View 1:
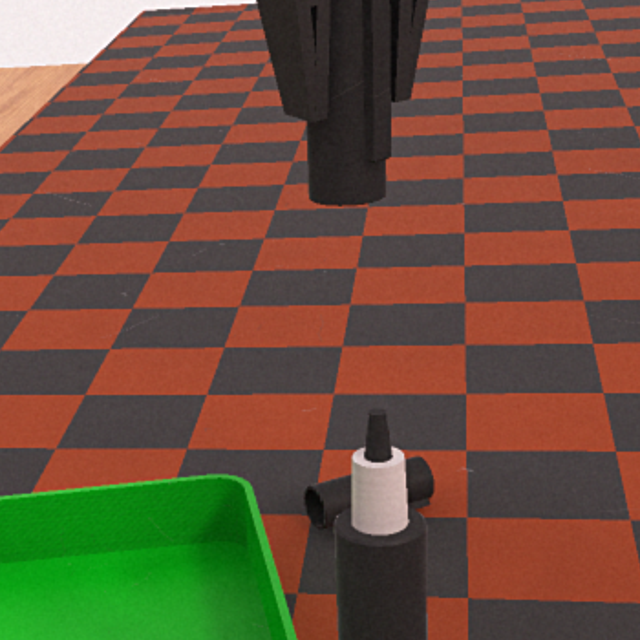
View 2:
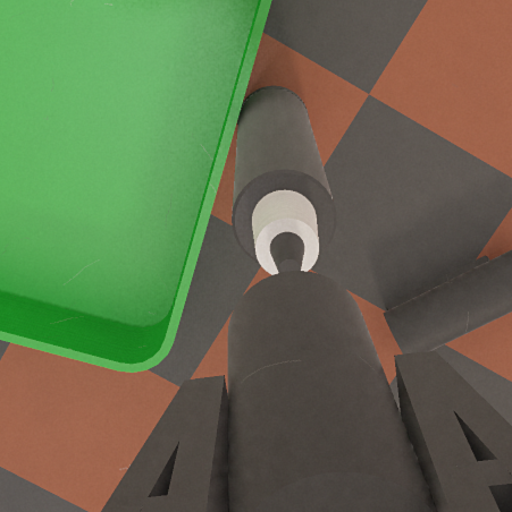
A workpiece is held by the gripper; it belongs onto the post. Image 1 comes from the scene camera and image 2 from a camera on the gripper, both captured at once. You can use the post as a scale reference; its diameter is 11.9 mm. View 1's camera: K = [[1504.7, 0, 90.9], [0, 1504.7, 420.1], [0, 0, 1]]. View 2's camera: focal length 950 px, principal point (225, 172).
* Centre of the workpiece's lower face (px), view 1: (347, 196)
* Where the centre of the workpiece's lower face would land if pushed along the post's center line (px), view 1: (353, 398)
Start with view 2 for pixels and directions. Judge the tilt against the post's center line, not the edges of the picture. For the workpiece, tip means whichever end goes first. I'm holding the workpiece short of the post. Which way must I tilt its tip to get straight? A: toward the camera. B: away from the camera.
A
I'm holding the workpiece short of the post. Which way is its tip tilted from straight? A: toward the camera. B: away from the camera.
B
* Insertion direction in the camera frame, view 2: [0.03, -0.25, 0.97]
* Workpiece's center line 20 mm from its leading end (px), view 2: (312, 419)
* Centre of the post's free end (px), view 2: (289, 269)
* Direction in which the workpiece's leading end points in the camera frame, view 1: [0.08, 0.93, 0.37]
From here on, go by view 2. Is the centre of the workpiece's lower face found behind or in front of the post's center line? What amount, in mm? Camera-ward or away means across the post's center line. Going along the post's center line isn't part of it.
8.7 mm in front
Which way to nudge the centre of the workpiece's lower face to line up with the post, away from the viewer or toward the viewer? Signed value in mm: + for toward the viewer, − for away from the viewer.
-8.7
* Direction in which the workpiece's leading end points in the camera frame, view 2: [0.00, -0.22, 0.98]
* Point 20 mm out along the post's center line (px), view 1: (375, 321)
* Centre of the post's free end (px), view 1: (377, 411)
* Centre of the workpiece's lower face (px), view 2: (296, 335)
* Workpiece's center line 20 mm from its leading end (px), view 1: (345, 96)
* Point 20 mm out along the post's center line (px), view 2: (295, 320)
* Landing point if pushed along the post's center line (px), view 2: (283, 217)
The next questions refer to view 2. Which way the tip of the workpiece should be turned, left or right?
It should be turned to the right.
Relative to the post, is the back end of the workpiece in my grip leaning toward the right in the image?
Yes
